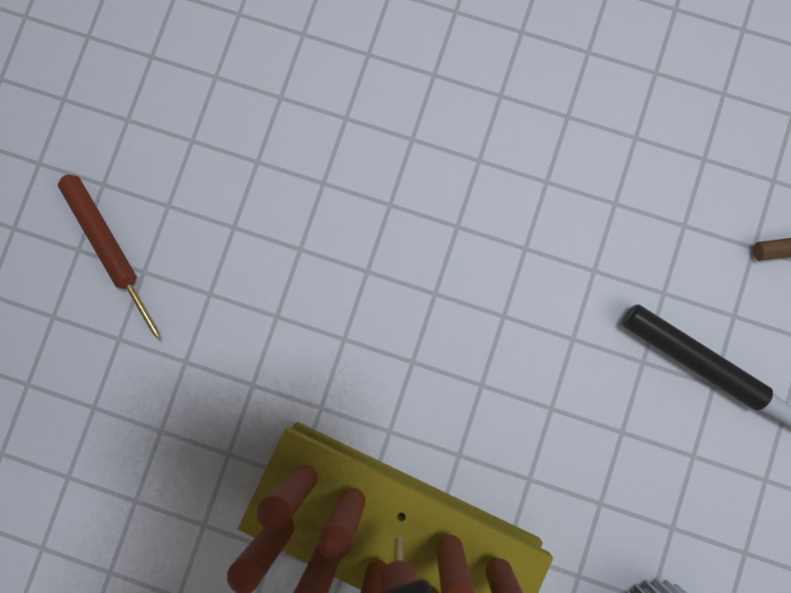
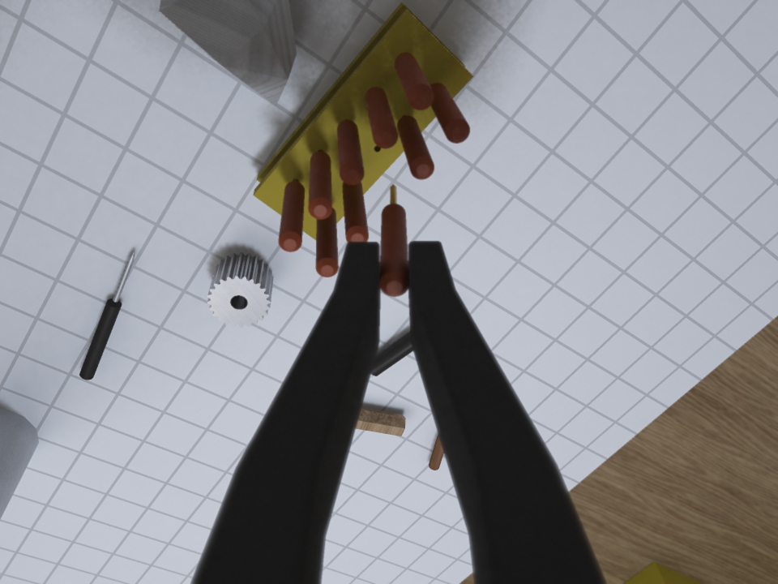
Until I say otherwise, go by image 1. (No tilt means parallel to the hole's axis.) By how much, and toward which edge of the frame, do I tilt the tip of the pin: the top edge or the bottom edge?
5° toward the bottom edge
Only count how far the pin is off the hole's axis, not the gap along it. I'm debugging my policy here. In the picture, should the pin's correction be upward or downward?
Downward
